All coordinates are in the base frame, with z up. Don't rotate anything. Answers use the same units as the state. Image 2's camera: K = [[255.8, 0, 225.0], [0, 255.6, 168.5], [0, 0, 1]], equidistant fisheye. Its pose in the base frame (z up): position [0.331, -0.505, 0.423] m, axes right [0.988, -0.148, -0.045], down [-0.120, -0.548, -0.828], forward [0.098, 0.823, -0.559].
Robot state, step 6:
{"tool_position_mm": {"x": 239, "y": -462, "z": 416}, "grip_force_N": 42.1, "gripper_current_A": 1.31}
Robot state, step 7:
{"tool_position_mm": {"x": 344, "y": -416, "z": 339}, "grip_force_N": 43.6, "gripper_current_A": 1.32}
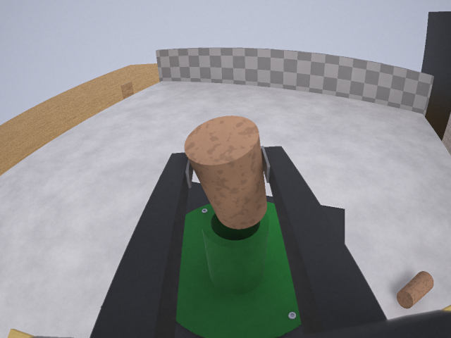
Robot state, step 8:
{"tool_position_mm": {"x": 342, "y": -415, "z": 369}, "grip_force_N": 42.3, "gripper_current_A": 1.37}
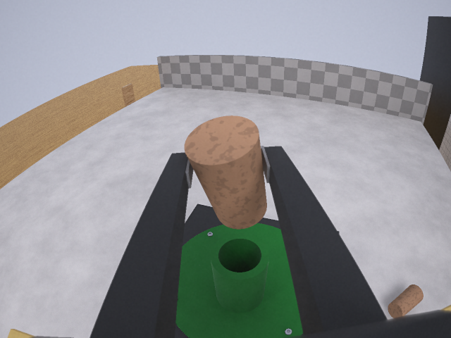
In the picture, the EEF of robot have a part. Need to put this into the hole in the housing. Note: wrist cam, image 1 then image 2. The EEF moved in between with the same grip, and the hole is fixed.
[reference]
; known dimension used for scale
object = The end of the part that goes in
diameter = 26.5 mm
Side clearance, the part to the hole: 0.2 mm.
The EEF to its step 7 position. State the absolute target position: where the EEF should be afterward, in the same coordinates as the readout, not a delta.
{"x": 344, "y": -416, "z": 339}
